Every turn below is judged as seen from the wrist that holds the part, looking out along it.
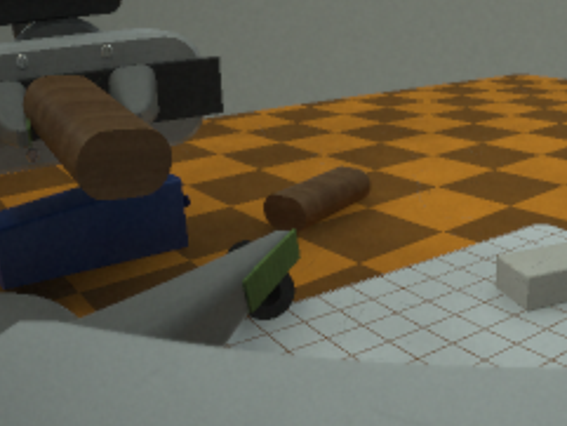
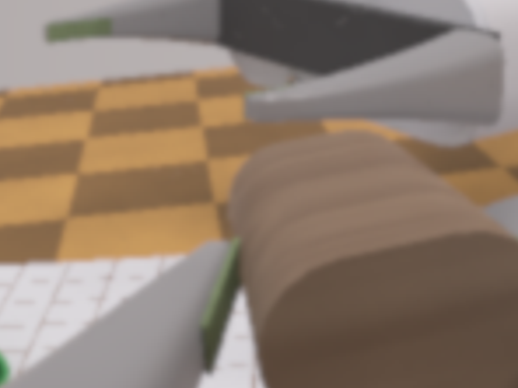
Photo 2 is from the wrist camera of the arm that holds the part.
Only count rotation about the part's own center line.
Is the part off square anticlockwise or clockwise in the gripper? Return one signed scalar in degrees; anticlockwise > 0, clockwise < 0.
9
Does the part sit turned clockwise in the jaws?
no
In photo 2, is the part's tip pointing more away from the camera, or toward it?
away
